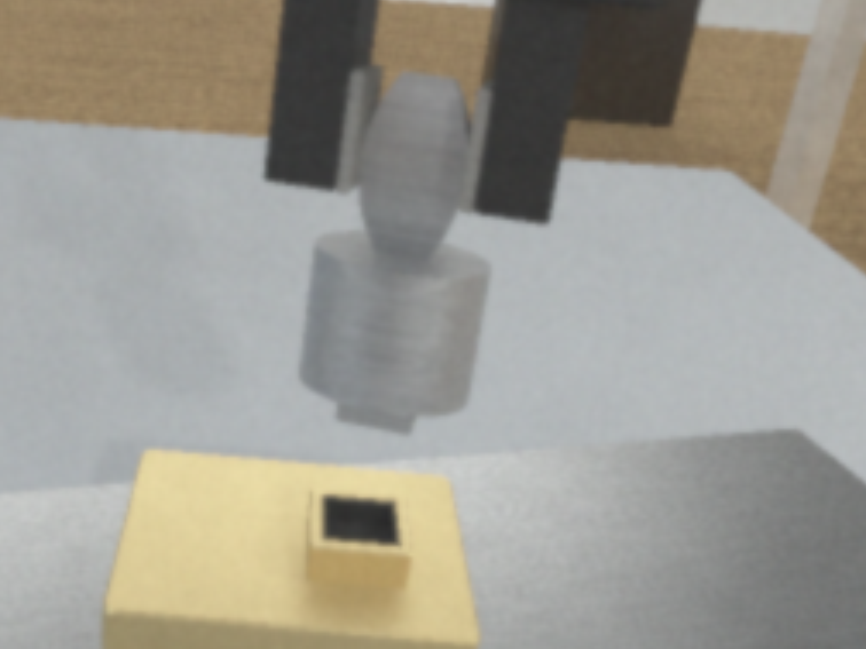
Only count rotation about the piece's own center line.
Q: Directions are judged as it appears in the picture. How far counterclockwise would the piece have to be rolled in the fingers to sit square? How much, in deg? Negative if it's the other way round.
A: 0
